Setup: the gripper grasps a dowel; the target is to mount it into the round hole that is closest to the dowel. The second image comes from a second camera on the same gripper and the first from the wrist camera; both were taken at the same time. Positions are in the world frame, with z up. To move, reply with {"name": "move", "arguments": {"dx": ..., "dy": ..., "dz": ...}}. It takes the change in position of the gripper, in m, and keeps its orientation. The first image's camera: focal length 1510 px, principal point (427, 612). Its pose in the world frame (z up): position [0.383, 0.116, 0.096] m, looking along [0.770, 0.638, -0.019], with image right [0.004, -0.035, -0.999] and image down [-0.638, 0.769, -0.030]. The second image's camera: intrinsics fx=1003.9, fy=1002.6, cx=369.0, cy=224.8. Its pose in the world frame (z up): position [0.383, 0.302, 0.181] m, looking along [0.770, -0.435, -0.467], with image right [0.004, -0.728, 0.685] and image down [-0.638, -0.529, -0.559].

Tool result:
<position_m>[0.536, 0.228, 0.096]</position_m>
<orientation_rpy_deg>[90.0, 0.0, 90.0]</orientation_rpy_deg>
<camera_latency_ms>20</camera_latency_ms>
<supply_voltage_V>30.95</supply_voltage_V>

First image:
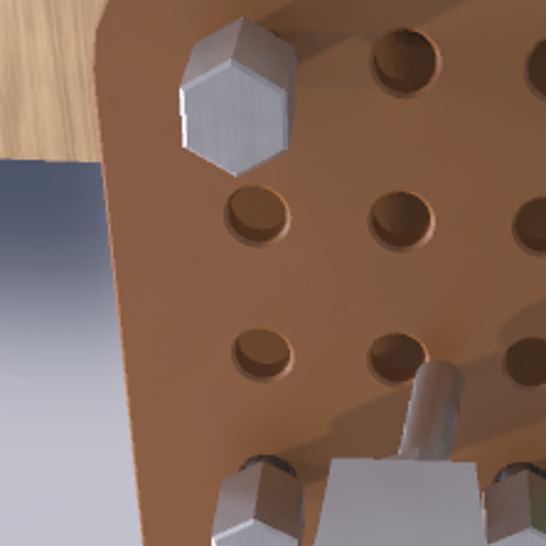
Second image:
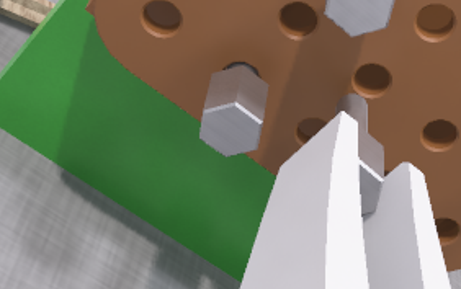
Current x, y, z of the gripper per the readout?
[0.536, 0.228, 0.096]
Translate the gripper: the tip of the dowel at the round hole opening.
{"name": "move", "arguments": {"dx": 0.004, "dy": 0.000, "dz": 0.006}}
